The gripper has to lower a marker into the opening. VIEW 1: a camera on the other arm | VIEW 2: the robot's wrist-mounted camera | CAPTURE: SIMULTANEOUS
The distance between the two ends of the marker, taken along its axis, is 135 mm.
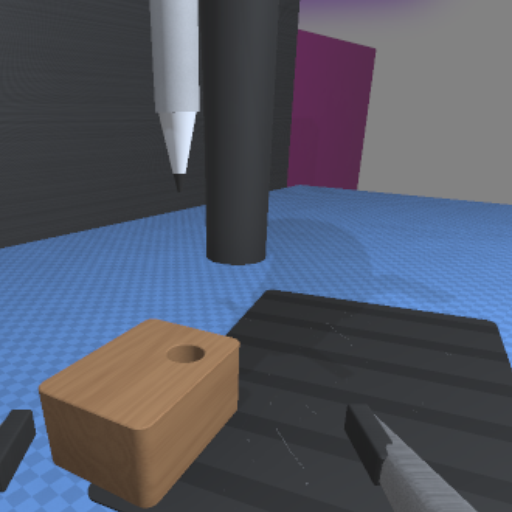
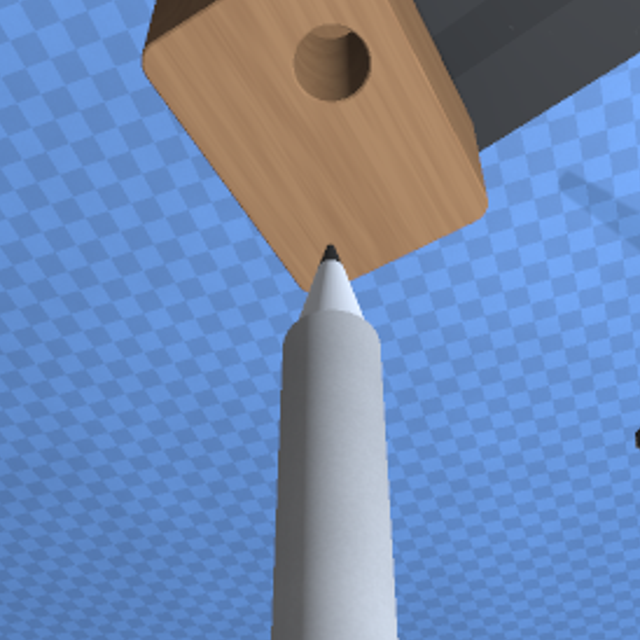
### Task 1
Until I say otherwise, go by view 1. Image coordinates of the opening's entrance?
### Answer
[185, 352]

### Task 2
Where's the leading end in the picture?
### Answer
[179, 192]

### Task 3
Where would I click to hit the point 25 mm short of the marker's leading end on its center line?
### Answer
[178, 133]

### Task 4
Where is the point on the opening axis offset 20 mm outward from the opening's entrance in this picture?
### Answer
[184, 319]

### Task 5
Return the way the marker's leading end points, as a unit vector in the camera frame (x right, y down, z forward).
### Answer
[0.01, 0.90, 0.43]

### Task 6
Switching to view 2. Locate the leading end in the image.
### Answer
[330, 247]

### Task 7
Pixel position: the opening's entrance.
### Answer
[331, 65]

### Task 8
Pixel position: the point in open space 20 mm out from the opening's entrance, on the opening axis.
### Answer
[331, 101]

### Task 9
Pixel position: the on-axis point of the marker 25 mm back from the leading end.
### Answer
[331, 321]

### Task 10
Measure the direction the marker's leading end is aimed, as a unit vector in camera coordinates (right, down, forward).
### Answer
[0.00, -0.76, 0.65]

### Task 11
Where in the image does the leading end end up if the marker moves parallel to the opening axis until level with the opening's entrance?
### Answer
[328, 65]

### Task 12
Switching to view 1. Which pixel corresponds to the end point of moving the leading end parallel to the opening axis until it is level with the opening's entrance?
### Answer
[184, 352]

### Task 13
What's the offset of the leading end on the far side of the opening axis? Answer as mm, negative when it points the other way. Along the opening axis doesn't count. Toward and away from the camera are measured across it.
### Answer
0.8

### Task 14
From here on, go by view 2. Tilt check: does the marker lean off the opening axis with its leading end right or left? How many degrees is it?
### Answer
0°
